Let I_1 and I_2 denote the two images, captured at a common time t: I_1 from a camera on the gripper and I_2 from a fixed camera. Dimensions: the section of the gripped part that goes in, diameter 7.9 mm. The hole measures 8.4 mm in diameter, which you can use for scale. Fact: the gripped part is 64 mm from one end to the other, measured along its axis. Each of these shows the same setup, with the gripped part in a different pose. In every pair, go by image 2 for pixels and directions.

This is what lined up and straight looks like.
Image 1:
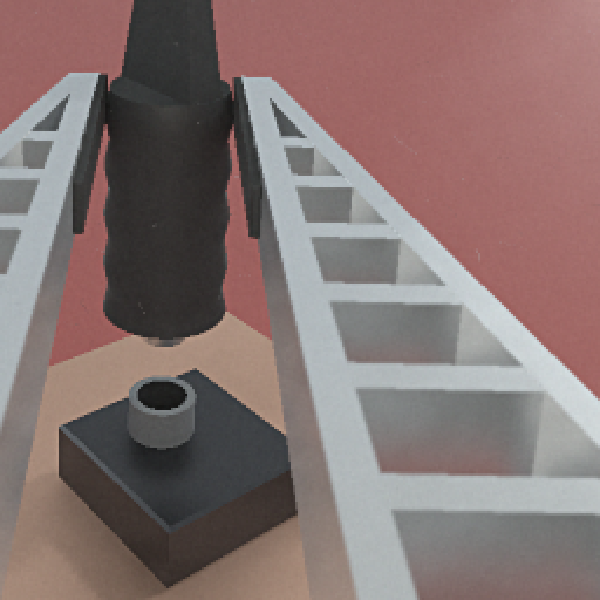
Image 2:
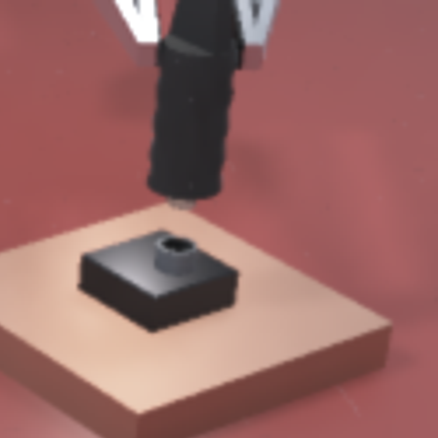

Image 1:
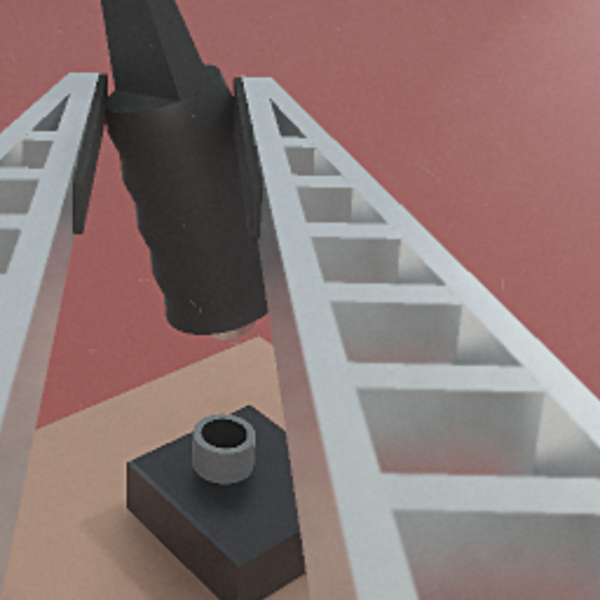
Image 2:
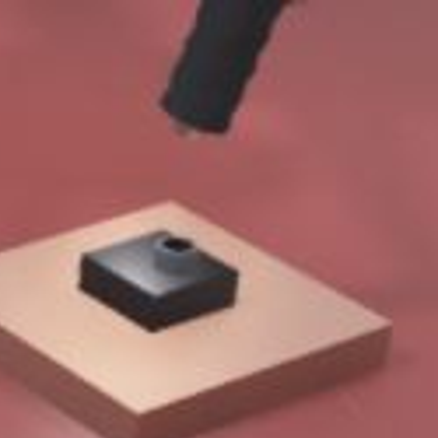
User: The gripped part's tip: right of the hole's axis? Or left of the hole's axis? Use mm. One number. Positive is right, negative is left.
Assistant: -0.9
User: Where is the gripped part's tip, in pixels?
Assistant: (186, 133)
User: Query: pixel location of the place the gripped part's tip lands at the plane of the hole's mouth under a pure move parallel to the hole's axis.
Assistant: (175, 230)
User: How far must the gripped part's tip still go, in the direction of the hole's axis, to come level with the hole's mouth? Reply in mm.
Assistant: 26.8 mm

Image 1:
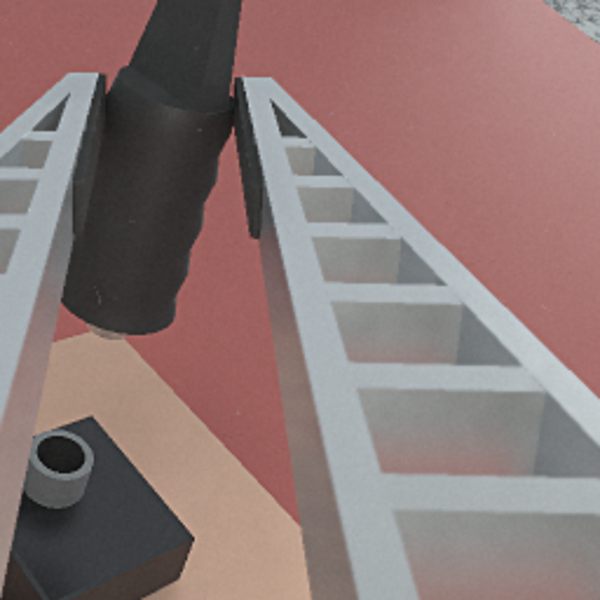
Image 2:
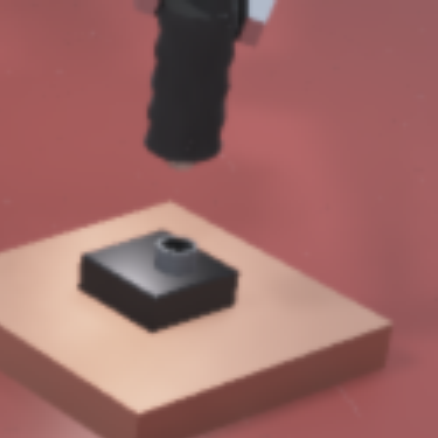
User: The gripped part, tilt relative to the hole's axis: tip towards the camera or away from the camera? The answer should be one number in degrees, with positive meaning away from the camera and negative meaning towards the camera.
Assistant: +5
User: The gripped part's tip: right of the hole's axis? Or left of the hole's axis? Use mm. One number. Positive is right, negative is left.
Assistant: -1.5
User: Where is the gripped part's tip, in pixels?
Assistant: (180, 162)
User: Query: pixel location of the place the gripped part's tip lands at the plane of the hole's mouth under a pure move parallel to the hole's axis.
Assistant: (170, 251)
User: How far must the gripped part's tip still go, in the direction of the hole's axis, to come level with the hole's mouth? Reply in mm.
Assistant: 24.2 mm

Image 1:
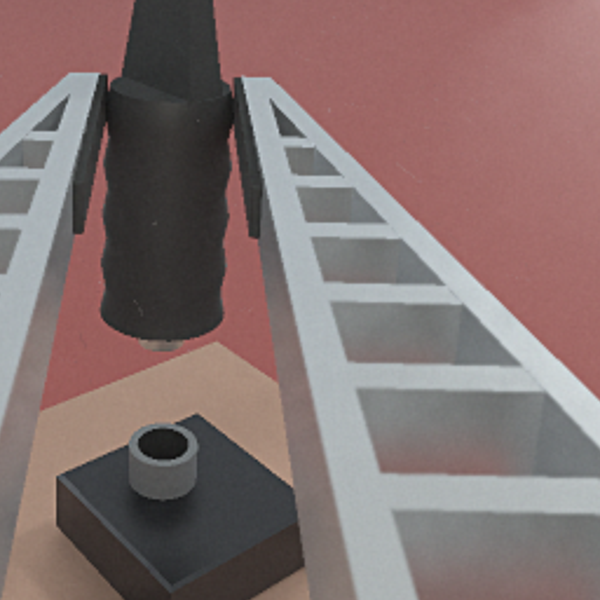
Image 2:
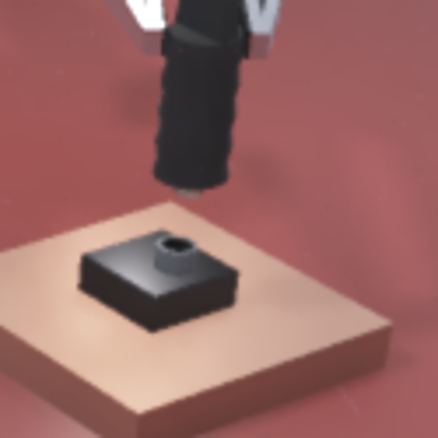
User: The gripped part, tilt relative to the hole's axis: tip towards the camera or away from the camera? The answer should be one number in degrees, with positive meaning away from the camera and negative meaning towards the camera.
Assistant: +2
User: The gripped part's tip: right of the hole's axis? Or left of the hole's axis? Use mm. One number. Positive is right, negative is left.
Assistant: +1.3
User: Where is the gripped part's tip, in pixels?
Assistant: (188, 192)
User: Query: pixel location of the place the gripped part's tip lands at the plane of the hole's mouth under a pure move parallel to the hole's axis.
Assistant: (181, 251)
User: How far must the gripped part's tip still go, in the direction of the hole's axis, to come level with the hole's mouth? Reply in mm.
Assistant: 16.4 mm
